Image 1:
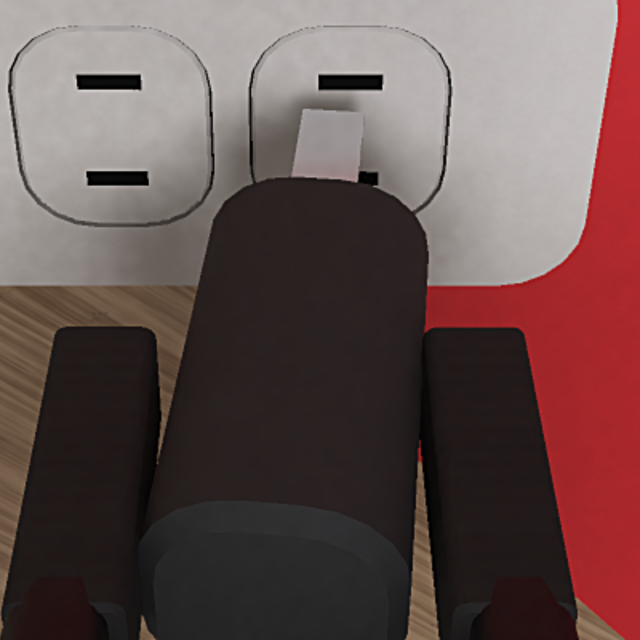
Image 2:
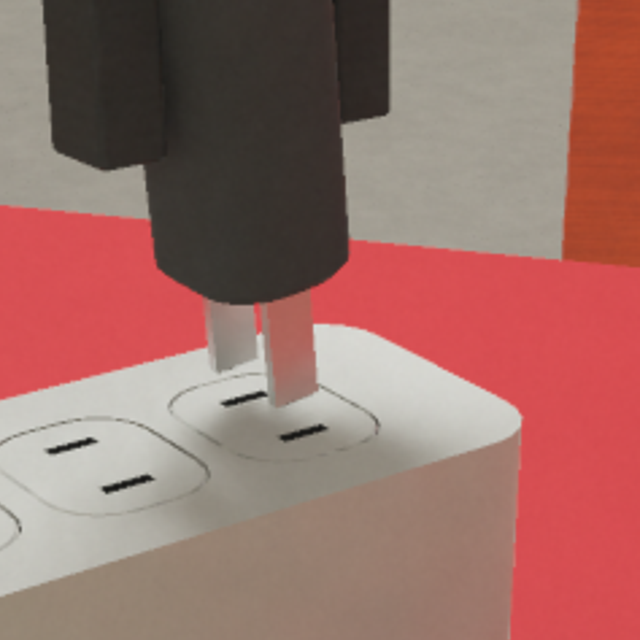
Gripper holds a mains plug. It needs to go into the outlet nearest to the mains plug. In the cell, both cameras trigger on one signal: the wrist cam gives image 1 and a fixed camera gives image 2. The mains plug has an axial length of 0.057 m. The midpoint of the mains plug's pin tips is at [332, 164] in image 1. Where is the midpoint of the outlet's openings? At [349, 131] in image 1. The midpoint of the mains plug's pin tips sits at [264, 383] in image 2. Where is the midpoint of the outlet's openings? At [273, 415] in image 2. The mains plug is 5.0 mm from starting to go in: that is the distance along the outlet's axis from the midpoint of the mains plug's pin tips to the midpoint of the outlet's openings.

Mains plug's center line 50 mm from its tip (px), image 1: [280, 544]
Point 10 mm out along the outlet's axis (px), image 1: [352, 189]
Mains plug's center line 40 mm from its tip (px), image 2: [234, 70]
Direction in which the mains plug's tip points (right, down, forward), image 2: [0.06, 0.86, 0.51]
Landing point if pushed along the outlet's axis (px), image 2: [264, 420]
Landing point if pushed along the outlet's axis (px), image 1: [331, 136]
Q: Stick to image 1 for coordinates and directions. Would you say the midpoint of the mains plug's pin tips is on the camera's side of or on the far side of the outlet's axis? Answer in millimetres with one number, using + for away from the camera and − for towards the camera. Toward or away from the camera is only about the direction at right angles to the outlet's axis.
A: 0.5
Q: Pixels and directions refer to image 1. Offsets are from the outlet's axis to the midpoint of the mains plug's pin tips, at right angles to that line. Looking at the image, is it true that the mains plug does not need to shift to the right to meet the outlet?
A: No
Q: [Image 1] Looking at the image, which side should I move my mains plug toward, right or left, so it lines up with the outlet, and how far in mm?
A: Right, 1.8 mm
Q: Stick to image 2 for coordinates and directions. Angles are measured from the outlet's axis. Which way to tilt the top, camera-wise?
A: Away from the camera.
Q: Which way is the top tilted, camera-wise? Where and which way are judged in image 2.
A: Toward the camera.
